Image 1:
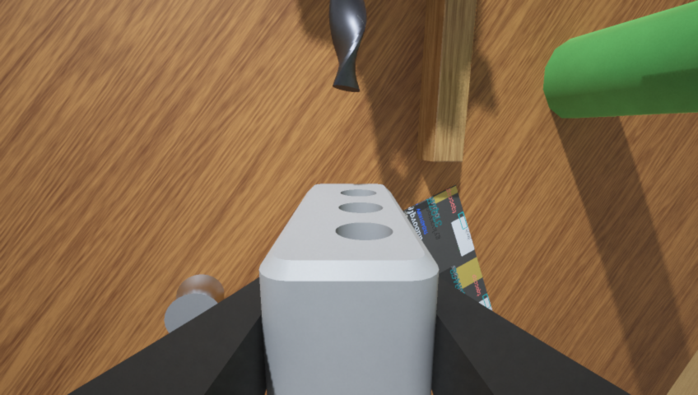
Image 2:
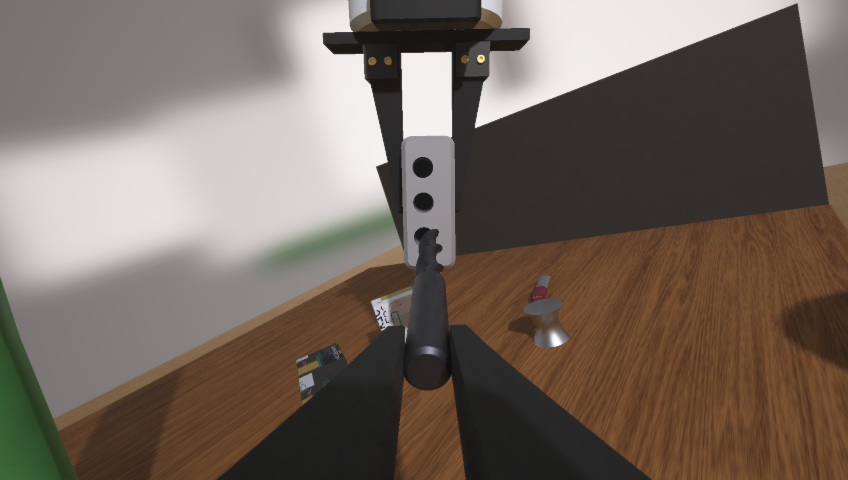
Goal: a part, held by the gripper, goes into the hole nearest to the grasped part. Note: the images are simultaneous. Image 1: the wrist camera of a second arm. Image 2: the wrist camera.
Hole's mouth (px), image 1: [358, 192]
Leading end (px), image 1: [346, 88]
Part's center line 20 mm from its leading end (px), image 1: [348, 10]
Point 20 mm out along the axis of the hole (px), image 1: [358, 124]
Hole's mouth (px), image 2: [424, 237]
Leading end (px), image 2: [430, 237]
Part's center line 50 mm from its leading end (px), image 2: [429, 274]
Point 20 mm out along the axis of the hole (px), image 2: [423, 242]
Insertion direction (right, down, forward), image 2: [0.01, -0.14, 0.99]
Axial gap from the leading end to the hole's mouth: 29.4 mm
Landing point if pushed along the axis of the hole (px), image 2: [430, 229]
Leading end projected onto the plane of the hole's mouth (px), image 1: [346, 195]

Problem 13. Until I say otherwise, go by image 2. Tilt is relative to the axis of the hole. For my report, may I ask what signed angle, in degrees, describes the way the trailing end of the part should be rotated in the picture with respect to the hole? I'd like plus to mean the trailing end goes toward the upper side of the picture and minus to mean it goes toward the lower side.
+7°

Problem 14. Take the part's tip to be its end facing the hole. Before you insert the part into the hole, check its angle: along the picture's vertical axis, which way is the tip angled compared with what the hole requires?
Up

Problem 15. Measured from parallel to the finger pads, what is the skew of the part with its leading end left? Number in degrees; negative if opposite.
-1

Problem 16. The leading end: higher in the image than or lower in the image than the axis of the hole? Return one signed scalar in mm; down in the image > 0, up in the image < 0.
-4.0

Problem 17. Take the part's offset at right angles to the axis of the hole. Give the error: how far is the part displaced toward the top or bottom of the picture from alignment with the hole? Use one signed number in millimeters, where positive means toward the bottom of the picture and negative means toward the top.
-4.0 mm
